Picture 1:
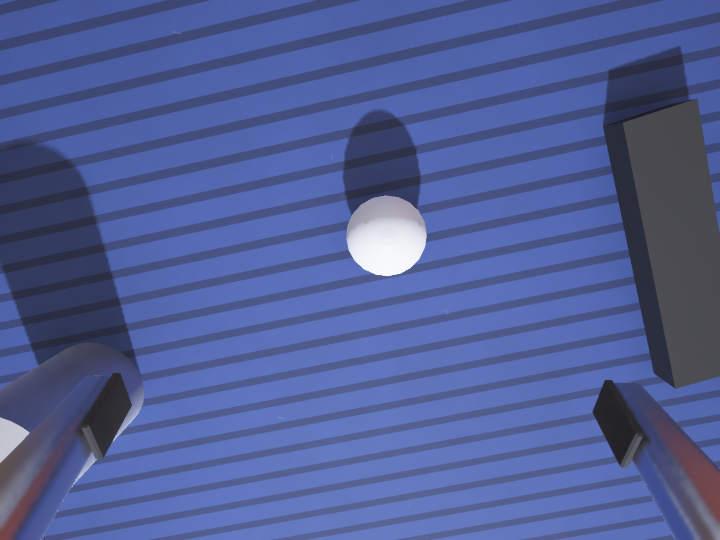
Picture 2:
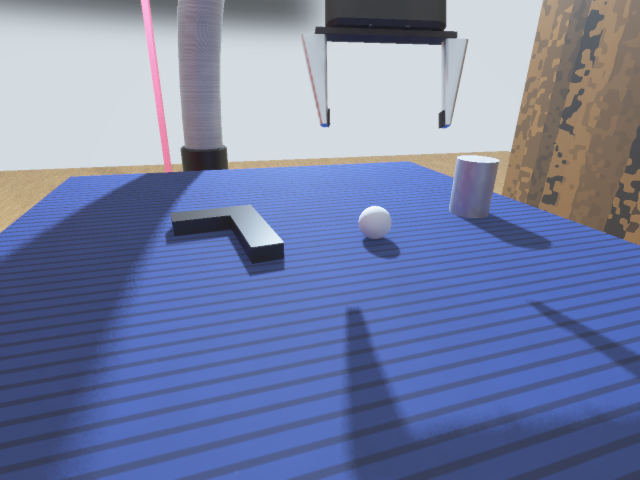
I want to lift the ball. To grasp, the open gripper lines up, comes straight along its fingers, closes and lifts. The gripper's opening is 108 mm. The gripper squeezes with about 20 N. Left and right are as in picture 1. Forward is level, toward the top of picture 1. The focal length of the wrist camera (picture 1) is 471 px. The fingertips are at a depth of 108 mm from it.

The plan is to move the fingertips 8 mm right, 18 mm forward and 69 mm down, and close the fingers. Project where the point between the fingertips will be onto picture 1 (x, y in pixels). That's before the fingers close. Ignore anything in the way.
[385, 257]

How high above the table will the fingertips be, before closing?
35 mm

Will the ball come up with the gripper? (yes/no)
no

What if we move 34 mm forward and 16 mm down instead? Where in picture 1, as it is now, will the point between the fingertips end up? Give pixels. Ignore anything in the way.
[362, 236]

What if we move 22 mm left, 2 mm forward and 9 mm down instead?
[274, 367]

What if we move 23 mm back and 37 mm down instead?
[362, 405]
